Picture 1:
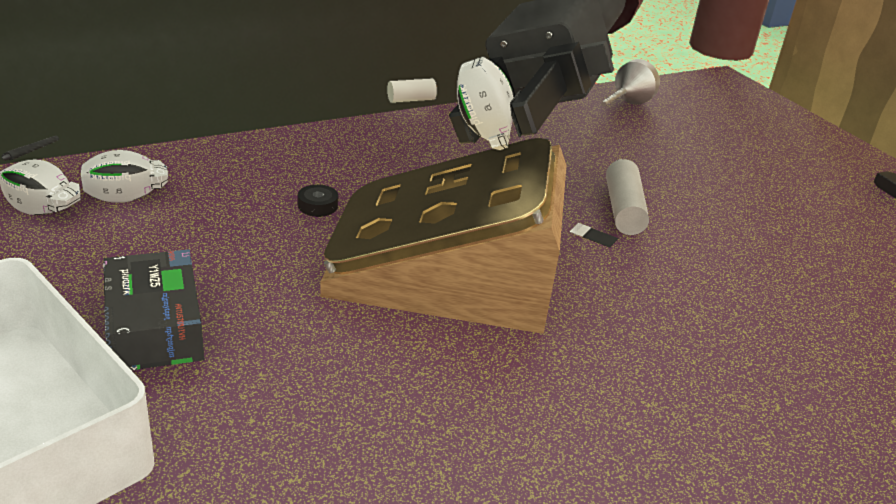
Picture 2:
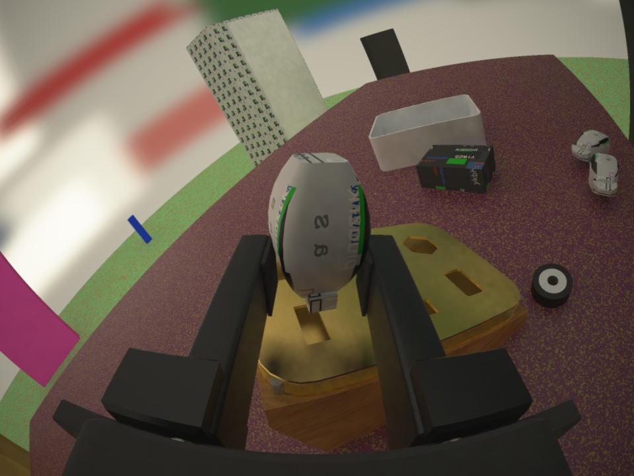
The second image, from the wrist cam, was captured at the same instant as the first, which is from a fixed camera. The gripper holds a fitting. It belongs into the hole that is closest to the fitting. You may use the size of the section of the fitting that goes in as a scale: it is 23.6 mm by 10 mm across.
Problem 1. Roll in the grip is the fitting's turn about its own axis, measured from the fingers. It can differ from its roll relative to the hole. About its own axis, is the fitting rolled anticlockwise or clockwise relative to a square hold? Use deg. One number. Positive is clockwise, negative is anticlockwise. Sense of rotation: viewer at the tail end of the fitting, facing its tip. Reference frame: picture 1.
-17.0
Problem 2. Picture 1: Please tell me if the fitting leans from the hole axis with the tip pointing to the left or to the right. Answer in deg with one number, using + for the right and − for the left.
+2.2
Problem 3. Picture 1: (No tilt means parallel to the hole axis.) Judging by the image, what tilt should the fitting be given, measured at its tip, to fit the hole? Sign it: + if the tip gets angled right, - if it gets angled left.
-2.2°
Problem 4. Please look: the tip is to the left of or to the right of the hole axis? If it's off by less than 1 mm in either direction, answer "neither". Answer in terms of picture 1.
neither
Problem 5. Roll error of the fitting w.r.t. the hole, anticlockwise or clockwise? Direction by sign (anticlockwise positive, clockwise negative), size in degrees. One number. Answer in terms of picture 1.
-0.2
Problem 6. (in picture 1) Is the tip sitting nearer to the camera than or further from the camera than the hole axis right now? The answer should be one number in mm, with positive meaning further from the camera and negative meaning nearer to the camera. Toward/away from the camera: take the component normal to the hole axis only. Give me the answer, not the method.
+1.3
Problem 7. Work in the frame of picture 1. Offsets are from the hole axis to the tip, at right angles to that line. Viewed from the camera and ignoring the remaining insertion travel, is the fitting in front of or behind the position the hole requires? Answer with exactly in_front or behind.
behind
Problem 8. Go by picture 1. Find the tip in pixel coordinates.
(504, 144)
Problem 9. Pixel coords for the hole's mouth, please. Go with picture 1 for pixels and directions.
(511, 162)
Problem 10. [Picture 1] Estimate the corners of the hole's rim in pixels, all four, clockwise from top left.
(505, 156), (520, 152), (517, 169), (502, 173)
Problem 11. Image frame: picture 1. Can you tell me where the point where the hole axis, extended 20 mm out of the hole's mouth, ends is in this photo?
(501, 135)
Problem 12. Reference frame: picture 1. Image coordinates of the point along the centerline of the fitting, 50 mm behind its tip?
(475, 73)
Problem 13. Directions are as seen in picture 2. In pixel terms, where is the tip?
(313, 301)
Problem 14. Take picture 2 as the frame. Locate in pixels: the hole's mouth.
(311, 322)
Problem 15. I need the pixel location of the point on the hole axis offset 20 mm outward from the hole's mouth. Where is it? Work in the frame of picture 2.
(310, 285)
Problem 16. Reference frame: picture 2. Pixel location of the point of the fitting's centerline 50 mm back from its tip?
(318, 176)
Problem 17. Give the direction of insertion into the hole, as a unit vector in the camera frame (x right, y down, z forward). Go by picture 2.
[0.00, 0.88, 0.47]
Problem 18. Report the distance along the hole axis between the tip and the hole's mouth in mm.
12.8 mm
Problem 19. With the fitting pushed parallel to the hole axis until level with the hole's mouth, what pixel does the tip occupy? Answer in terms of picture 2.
(313, 323)
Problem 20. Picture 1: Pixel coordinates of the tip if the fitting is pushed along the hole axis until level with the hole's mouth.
(510, 162)
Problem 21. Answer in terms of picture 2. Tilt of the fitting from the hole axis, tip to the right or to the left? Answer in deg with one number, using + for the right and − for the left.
-2.2
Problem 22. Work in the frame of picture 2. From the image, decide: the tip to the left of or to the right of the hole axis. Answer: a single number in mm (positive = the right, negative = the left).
+1.0
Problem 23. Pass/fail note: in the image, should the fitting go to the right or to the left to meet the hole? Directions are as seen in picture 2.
To the left
